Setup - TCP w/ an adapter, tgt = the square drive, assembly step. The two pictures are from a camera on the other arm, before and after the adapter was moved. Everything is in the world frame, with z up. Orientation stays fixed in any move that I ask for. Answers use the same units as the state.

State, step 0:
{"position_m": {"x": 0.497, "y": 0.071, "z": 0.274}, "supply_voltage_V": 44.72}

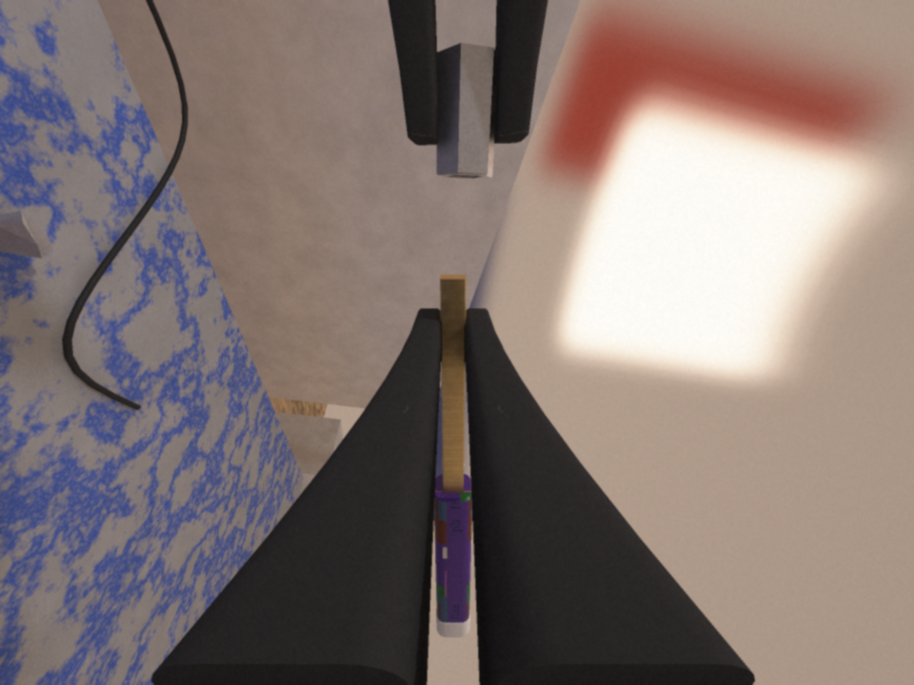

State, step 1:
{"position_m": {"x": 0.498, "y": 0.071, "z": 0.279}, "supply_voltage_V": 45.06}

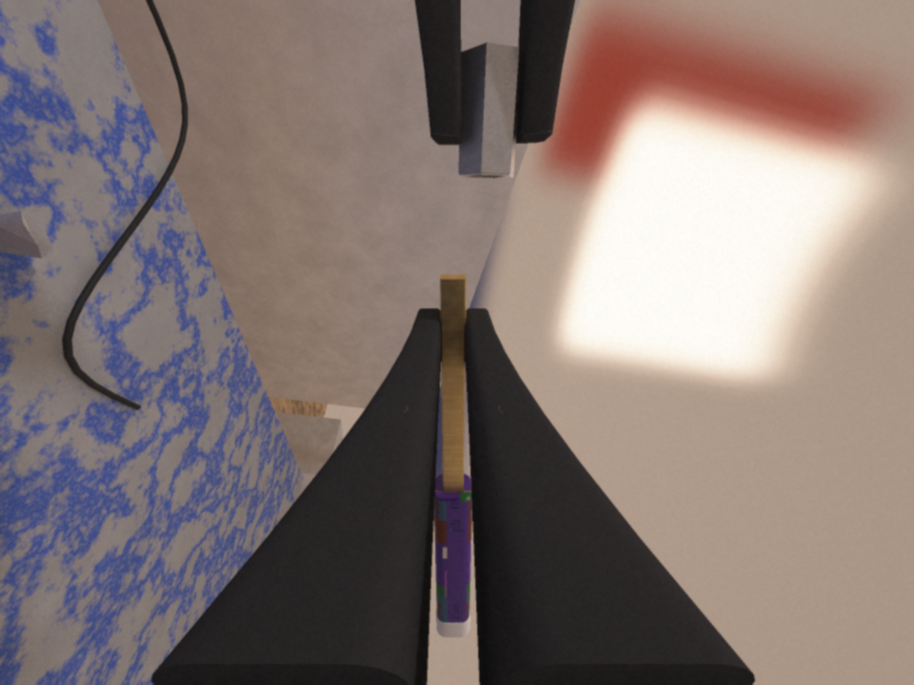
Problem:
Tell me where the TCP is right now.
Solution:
{"x": 0.498, "y": 0.071, "z": 0.279}

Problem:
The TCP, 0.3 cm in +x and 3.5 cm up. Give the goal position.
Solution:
{"x": 0.501, "y": 0.071, "z": 0.314}

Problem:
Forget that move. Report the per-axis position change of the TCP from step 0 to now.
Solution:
{"x": 0.001, "y": 0.000, "z": 0.005}
